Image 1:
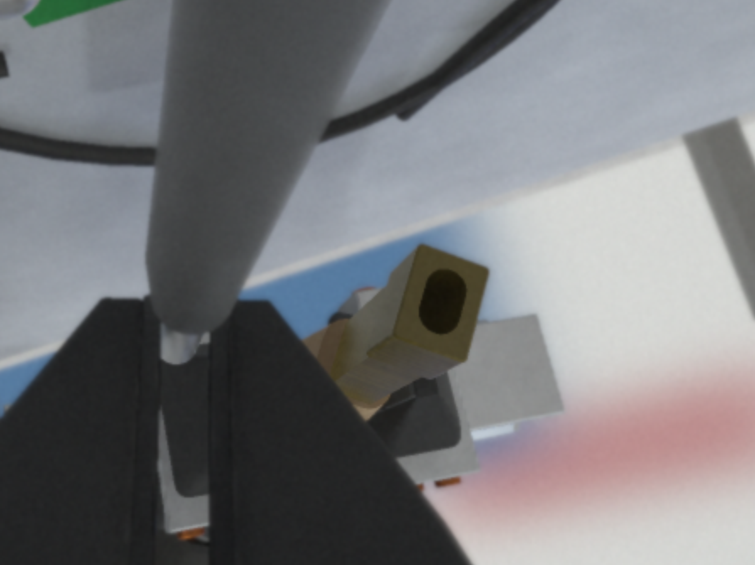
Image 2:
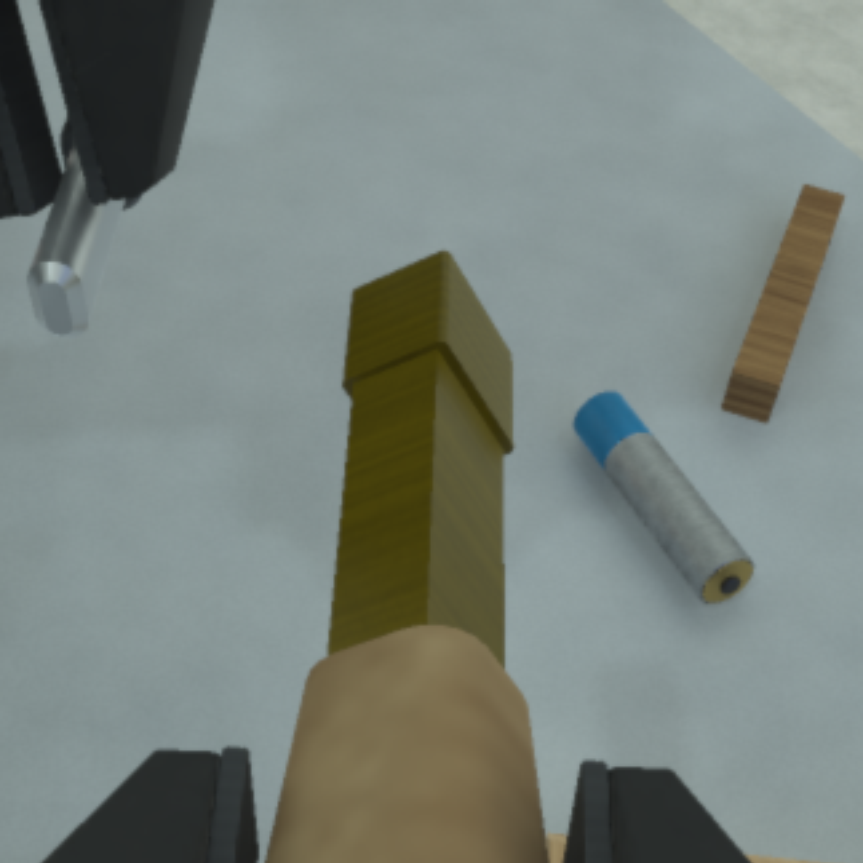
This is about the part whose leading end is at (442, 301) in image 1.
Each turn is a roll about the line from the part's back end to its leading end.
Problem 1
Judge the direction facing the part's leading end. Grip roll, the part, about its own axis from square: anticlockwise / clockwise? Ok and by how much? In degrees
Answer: clockwise, 30.2°
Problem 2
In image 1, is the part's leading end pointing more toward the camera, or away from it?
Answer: toward
